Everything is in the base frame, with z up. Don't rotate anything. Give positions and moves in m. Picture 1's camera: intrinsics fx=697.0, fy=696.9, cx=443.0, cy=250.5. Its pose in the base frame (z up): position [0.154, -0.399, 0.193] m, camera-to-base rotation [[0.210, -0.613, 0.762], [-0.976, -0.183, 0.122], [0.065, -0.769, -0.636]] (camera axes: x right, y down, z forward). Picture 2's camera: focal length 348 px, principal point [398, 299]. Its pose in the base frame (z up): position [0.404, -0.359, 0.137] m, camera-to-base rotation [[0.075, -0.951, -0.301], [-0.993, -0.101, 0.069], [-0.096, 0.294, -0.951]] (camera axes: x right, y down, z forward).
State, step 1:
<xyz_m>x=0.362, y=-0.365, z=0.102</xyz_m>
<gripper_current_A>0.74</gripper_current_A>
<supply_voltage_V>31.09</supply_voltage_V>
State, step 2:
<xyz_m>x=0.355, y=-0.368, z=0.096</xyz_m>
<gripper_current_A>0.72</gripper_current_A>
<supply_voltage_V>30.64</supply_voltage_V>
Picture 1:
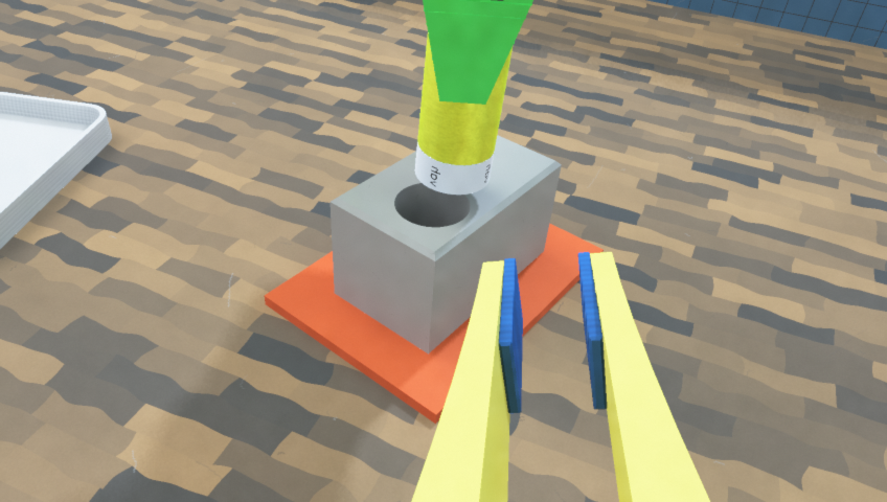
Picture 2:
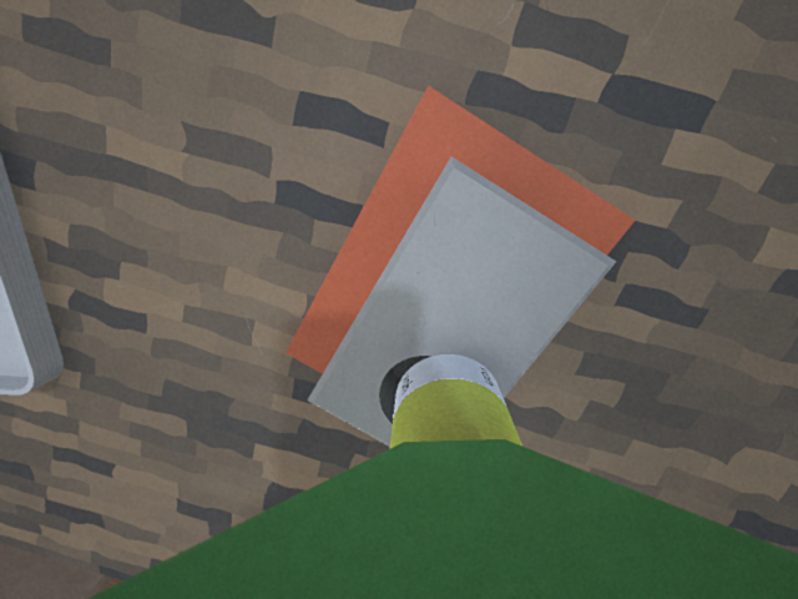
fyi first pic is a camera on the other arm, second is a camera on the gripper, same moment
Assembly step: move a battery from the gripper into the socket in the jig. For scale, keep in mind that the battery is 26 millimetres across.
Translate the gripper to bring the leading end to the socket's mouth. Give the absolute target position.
x=0.349, y=-0.363, z=0.086

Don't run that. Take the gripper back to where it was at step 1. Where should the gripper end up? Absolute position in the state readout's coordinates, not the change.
x=0.362, y=-0.365, z=0.102
